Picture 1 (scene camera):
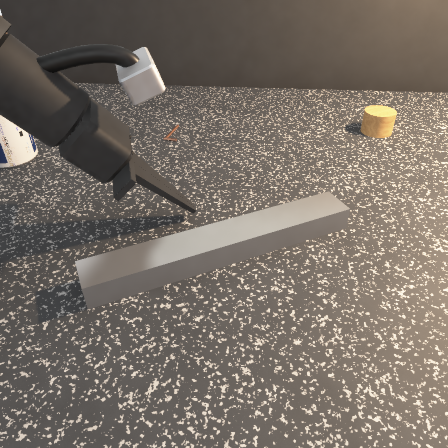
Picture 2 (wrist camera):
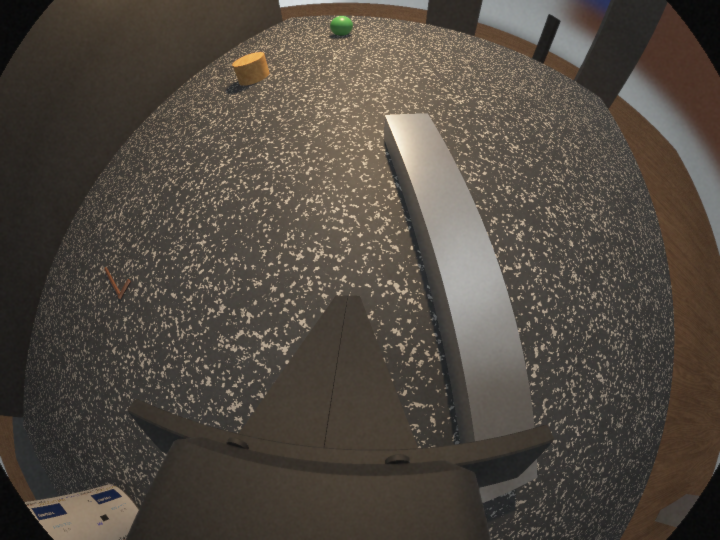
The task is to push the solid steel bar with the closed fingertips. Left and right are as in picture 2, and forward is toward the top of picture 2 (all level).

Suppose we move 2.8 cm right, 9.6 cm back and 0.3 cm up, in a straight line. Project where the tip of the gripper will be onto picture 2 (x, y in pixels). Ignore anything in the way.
[401, 472]

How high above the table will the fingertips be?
1.2 cm

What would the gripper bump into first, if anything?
Nothing
